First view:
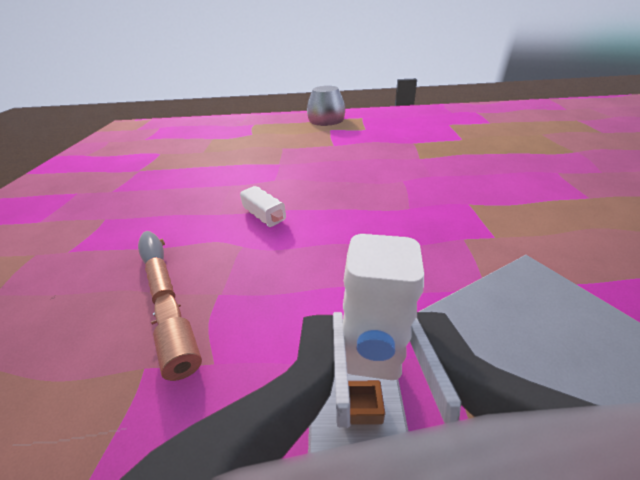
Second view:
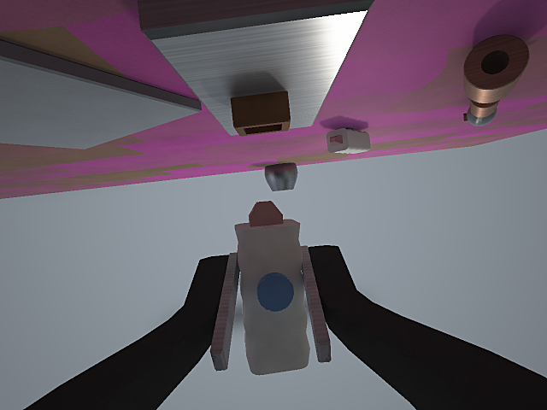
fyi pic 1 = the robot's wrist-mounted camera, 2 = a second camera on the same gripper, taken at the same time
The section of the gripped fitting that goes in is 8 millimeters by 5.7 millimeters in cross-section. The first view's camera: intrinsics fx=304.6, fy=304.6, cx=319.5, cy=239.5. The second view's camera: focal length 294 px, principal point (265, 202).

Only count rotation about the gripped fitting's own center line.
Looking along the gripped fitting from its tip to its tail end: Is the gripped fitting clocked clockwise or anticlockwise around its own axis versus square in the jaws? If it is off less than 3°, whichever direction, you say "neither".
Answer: Anticlockwise

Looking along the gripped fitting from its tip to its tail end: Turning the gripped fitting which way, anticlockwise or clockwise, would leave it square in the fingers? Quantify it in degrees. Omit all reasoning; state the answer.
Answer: 9° clockwise

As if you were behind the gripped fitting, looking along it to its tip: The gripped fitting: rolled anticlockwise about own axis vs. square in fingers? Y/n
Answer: No

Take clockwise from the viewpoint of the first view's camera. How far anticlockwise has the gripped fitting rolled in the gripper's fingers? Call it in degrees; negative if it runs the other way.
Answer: -9
